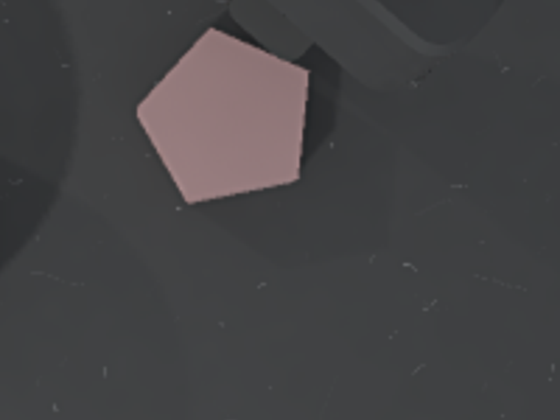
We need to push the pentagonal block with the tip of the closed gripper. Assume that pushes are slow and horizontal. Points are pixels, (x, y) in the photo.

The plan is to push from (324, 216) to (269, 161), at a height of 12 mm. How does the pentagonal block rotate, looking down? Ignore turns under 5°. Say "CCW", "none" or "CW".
none
